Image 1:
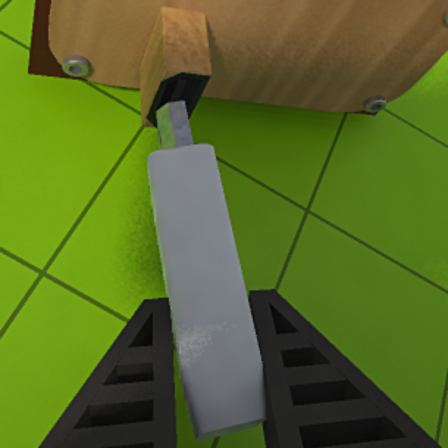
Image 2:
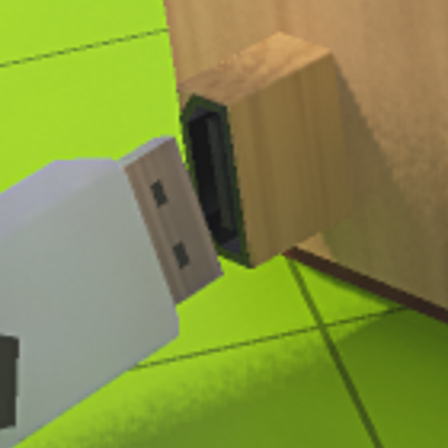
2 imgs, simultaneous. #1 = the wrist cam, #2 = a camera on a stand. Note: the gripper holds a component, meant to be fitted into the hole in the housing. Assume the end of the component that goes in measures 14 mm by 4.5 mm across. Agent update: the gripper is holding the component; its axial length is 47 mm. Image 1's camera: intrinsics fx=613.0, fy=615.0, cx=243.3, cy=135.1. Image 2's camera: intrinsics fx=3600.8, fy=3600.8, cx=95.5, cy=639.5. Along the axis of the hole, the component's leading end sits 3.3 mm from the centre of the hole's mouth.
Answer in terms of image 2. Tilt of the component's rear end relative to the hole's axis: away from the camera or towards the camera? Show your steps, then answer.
Tip at (184, 205)
20 mm back along its center line: (35, 300)
If it were straight, that would be at (17, 293)
The difference has a component of 11.3 px towards the camera
At about 5.42 px/mm, that's 11.3 / 5.42 = 2.1 mm
Its rear end leans asin(2.1 / 20) = 6° that way, so its tip points away from the camera
Answer: towards
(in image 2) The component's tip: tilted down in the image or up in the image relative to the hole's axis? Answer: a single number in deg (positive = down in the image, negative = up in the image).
-4
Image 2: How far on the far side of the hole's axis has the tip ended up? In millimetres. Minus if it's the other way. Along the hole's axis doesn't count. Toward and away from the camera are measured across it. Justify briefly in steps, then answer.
Image 2: tip at (184, 205), hole at (213, 178)
Image 1: tip at (170, 124), hole at (174, 102)
Let g be the gap along the axis, d the offset away from image 2's camera, and s the offset downward in image 2
s ≈ 1.0 mm
In image 2 it looks 3.4 mm out along the axis: 0.84 g + 0.54 d = 3.4
In image 1 it looks -0.9 mm across the axis (right is positive): -0.96 d + 0.27 s = -0.9
Solving: g = 3.3 mm, d = 1.2 mm
Answer: 1.2
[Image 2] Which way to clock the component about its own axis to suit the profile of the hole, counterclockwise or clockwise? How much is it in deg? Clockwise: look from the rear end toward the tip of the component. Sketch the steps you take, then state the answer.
Across its tip, its midline runs from (159, 135) to (209, 273)
Matched to the hole, that would run from (174, 137) to (195, 271)
So it's rolled about 15° counterclockwise
Answer: 15 degrees clockwise
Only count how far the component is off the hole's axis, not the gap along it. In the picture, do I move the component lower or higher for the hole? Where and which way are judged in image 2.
Move it higher in the picture.
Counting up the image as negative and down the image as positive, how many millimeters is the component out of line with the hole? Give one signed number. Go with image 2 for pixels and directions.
+1.0 mm
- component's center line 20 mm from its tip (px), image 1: (192, 236)
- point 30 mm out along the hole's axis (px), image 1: (185, 277)
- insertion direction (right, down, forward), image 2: [0.76, -0.45, 0.46]
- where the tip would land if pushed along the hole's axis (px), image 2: (211, 191)
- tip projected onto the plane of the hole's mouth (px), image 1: (169, 107)
